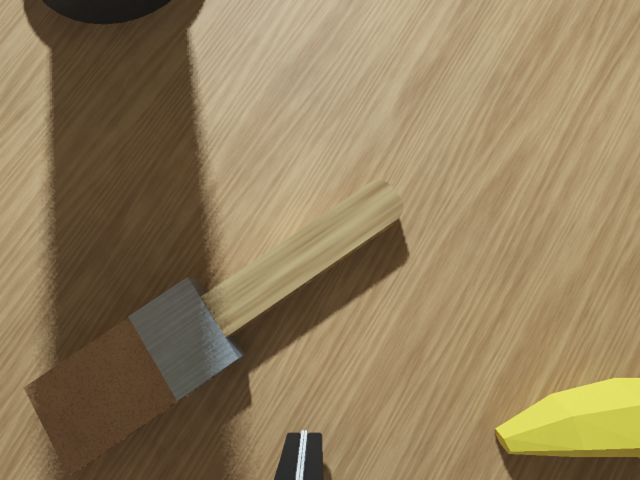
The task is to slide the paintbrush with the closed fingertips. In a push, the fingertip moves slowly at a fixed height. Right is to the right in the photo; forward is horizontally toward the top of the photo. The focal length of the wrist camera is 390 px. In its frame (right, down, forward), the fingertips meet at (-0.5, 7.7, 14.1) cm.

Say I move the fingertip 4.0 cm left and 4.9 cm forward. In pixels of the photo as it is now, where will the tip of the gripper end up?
(203, 313)

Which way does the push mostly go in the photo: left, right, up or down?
up

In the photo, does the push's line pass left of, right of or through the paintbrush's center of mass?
Through it

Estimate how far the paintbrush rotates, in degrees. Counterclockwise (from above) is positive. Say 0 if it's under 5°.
0

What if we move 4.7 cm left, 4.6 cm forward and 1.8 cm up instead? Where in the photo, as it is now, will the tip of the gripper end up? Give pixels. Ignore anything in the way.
(163, 323)
